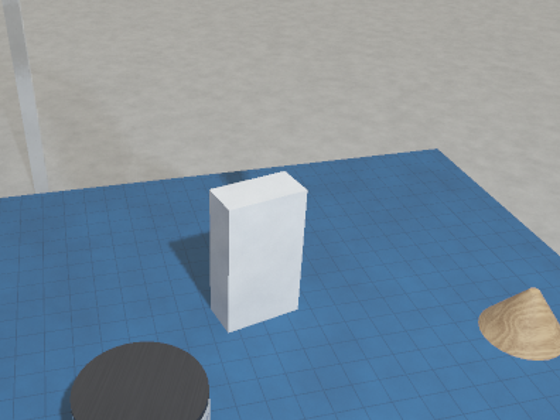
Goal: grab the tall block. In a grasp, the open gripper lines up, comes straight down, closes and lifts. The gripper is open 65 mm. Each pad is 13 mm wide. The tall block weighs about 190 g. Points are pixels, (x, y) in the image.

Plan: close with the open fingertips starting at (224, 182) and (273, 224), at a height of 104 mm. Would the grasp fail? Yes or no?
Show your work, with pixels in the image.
Way in: clear.
The fingers overlap it by 5 mm from their tips.
Width at the pads: 31 mm
Once gripped, the pads press on it head-on.
Weight: about 190 g
Center of mass: (256, 252), 11 mm horizontally from the middle of where it's gripped
The pads can hold that.
Answer: No
